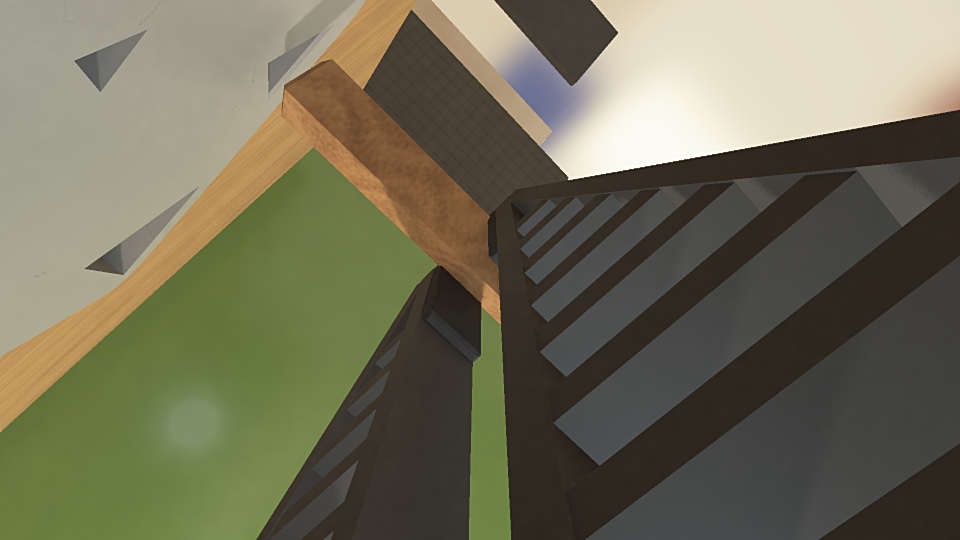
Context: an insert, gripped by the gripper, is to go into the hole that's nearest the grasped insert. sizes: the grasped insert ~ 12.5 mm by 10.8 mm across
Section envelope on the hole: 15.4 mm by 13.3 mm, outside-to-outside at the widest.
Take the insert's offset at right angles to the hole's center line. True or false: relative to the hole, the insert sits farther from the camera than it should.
False
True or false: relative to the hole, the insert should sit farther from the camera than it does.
True
